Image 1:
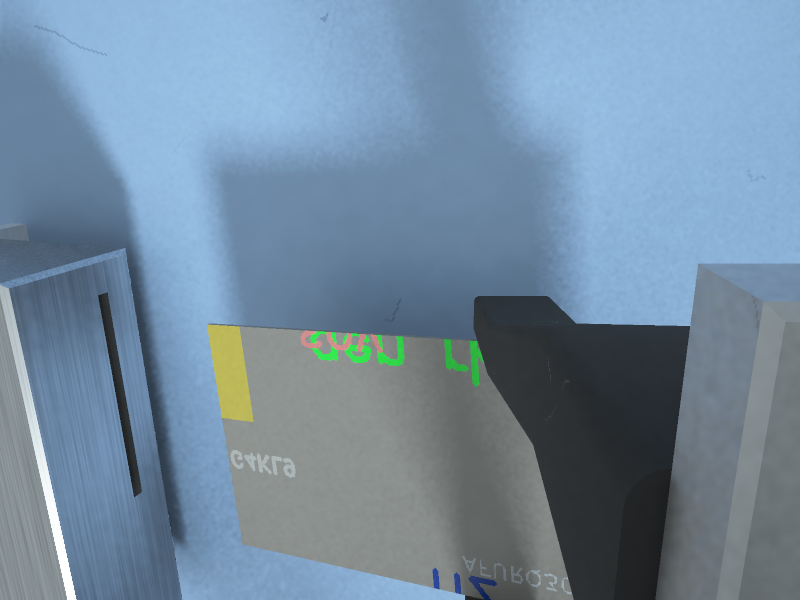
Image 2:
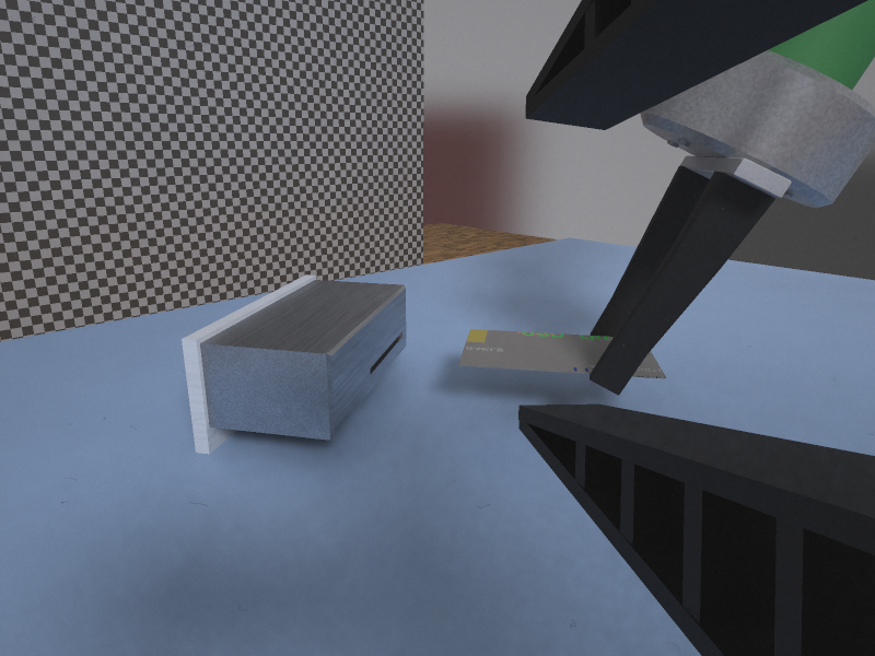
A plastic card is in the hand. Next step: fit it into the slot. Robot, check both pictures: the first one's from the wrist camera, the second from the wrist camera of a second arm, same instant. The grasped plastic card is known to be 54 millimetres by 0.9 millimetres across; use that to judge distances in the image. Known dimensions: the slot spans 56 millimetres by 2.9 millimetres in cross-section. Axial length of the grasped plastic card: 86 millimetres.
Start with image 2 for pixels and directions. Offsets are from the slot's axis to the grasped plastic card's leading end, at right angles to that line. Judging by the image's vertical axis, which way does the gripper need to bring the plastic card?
Down
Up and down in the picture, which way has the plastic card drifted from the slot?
Up
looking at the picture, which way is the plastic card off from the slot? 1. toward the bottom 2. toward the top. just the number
2
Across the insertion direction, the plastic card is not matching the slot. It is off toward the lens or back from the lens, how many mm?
Toward the lens, 3 mm.
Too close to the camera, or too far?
Too close.
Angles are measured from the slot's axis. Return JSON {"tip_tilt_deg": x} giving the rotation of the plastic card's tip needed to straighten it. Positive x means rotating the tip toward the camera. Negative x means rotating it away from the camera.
{"tip_tilt_deg": -3}
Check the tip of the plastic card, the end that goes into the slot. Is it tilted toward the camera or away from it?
Toward the camera
